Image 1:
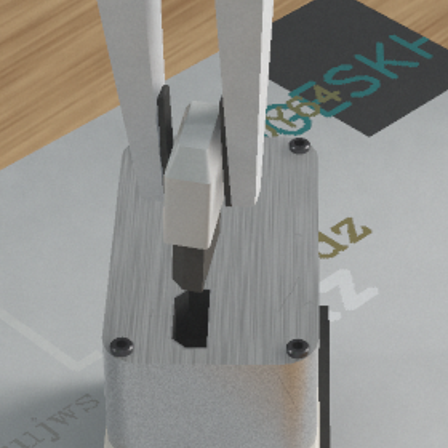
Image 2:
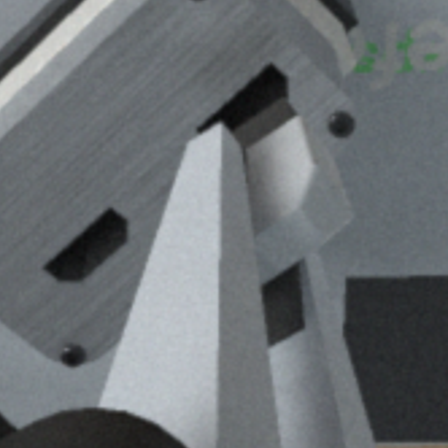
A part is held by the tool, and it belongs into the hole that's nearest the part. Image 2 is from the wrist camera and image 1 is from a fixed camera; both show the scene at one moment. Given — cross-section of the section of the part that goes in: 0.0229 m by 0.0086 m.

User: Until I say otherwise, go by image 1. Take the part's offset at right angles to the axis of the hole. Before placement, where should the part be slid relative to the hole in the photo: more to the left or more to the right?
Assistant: It should be slid more to the left.

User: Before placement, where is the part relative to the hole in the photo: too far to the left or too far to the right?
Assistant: It's too far to the right.

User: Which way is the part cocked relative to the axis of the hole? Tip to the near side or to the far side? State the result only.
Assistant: Far side

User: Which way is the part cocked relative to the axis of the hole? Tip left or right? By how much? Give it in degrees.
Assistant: Left, 2°

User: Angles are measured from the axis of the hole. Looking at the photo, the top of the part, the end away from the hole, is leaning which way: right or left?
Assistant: right

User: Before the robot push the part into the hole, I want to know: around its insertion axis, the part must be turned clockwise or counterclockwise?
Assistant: Counterclockwise

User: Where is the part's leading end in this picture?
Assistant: (194, 260)

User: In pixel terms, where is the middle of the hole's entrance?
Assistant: (190, 318)

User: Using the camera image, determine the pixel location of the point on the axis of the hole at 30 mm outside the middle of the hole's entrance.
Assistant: (188, 228)

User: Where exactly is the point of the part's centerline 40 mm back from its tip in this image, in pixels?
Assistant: (199, 143)

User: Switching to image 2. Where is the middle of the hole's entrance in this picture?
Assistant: (247, 109)

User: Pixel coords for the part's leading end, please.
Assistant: (250, 143)

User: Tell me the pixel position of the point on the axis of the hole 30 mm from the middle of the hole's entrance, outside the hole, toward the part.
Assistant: (251, 175)

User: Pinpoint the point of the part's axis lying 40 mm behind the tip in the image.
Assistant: (263, 238)

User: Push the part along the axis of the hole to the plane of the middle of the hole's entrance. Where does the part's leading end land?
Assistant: (247, 101)

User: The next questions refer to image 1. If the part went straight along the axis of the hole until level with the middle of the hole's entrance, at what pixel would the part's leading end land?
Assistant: (196, 321)
